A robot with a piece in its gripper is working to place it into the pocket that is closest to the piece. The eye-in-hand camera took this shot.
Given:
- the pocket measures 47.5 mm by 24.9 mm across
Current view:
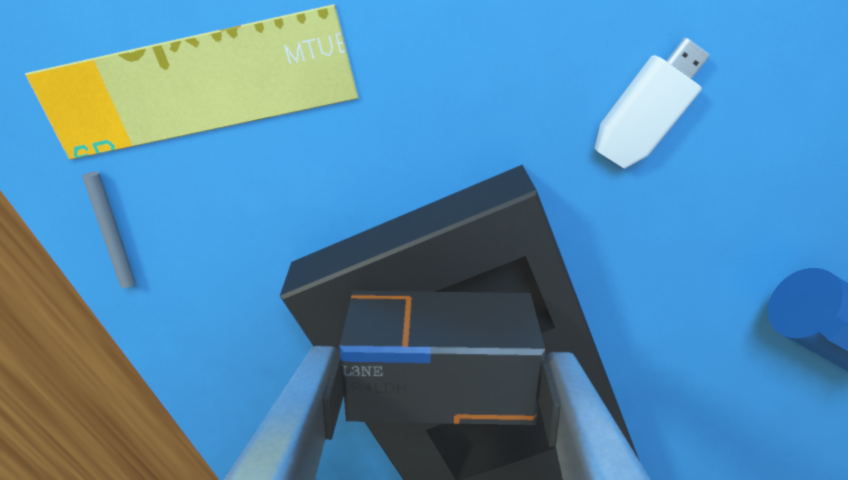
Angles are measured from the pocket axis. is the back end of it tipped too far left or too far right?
left
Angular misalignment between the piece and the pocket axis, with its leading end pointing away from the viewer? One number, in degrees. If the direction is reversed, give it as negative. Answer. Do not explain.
0
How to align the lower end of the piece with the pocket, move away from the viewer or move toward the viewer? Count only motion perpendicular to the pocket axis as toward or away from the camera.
Away
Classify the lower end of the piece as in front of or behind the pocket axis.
In front
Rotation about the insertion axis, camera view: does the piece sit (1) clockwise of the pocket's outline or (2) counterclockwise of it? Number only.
1
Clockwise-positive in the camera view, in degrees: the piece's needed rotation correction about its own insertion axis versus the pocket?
-24°
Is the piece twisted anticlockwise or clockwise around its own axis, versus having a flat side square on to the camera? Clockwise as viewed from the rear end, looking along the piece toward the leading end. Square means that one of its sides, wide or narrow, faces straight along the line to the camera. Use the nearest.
Clockwise
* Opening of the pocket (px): (458, 324)
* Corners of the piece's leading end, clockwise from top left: (357, 291), (525, 294), (519, 358), (360, 355)
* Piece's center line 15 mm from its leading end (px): (440, 362)
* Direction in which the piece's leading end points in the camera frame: [0.02, -0.47, 0.88]
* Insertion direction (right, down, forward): [-0.04, -0.46, 0.89]
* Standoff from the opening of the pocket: 2 mm
